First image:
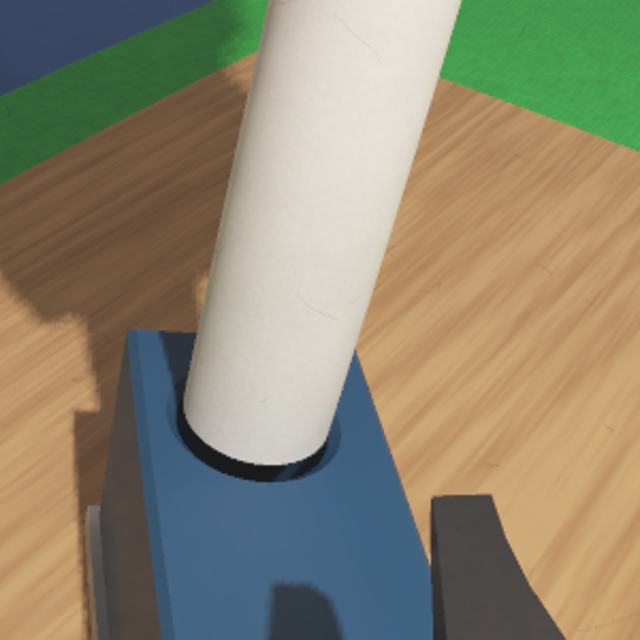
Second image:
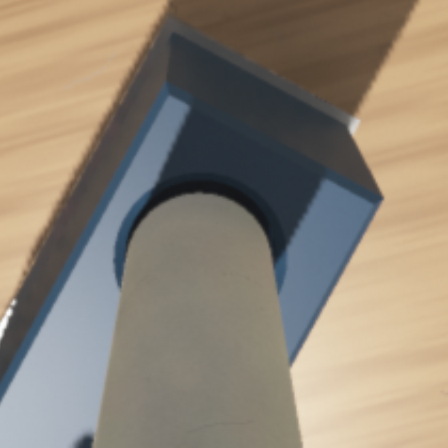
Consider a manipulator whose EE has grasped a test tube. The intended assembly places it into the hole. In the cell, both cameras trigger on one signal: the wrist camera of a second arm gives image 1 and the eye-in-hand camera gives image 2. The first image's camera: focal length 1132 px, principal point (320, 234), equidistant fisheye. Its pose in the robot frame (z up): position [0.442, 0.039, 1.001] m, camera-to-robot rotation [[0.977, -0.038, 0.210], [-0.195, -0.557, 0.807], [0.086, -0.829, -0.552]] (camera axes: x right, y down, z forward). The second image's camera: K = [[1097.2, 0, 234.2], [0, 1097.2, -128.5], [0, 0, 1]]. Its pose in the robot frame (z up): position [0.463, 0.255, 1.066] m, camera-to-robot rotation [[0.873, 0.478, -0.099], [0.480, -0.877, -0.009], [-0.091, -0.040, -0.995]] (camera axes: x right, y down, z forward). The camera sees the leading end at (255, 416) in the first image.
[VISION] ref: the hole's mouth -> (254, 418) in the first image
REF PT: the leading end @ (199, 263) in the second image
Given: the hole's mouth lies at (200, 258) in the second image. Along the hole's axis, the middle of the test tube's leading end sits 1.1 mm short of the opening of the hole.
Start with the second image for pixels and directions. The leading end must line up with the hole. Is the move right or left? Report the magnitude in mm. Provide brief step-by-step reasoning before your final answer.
Leading end at (199, 263), hole at (200, 258)
Gap along the axis ≈ 1.1 mm
Pushed straight in, it lands at (199, 261)
Its miss has a component of 1.6 px left
Scale that way ≈ 5.36 px/mm
Offset = 1.6 / 5.36 = 0.3 mm
Answer: Right, 0.3 mm
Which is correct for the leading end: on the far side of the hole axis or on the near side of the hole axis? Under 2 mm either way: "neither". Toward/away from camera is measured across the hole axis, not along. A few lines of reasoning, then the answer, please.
The second image: leading end at (199, 263), hole at (200, 258)
The first image: leading end at (255, 416), hole at (254, 418)
Let g be the gap along the axis, d the offset away from the second image's camera, and s the offset to the right in the second image
s ≈ -0.3 mm
In the second image it looks 0.8 mm out along the axis: 0.36 g + 0.93 d = 0.8
In the first image it looks 0.5 mm out along the axis: 0.75 g - 0.45 d + 0.48 s = 0.5
Solving: g = 1.1 mm, d = 0.4 mm
Answer: neither
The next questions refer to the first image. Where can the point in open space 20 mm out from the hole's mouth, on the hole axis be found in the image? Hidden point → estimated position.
(276, 333)
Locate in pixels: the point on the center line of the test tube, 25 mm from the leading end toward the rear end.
(284, 307)
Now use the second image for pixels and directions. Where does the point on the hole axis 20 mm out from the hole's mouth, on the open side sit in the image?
(200, 303)
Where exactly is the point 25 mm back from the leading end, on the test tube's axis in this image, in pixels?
(198, 322)
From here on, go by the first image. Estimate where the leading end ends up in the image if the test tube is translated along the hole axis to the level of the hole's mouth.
(254, 420)
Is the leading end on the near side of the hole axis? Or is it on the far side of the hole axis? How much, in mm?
Near side, 0.5 mm
